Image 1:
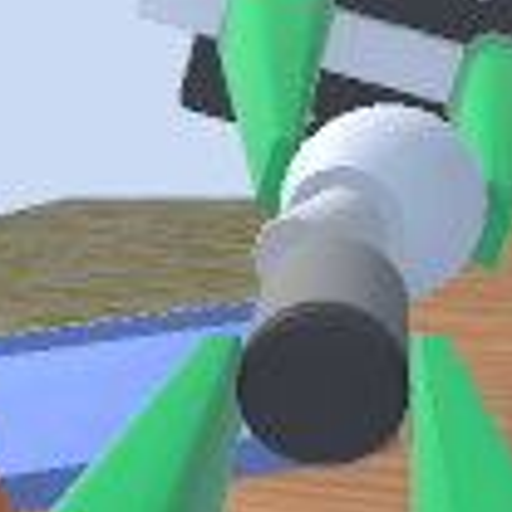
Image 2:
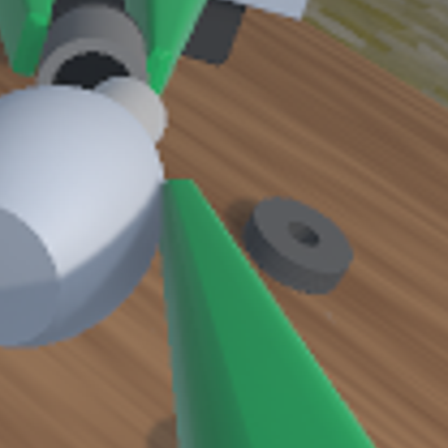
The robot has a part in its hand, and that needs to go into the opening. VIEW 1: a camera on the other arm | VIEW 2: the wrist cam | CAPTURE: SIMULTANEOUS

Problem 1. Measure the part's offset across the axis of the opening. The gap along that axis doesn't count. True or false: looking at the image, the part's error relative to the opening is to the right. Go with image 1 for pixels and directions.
False
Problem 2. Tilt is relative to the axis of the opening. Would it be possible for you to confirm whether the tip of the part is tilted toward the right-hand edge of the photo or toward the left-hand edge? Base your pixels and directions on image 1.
It is tilted toward the left-hand edge.
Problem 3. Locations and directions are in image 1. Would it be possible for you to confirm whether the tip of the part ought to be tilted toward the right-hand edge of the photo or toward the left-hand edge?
It ought to be tilted toward the right-hand edge.
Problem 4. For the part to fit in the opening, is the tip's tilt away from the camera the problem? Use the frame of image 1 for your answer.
No
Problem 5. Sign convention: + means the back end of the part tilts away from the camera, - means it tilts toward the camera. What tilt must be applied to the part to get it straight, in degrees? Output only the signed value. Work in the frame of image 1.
-3
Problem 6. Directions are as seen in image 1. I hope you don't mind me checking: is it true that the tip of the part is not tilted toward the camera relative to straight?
No
